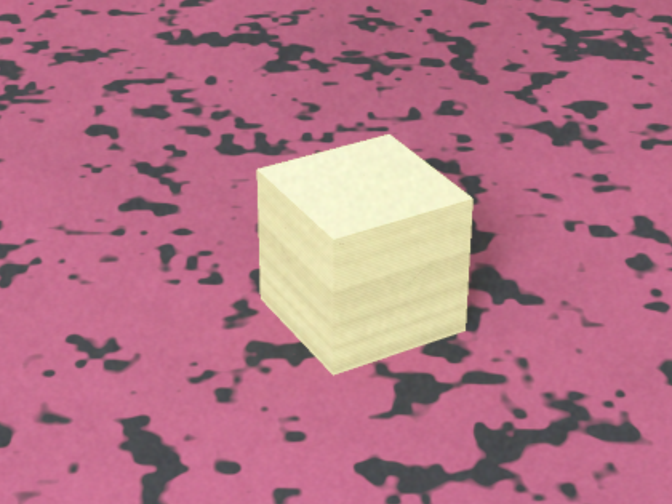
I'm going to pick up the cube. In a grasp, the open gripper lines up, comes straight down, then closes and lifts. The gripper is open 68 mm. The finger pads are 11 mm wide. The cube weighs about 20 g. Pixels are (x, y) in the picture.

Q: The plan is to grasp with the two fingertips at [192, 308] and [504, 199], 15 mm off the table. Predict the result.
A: It's held firmly, and lifts cleanly.
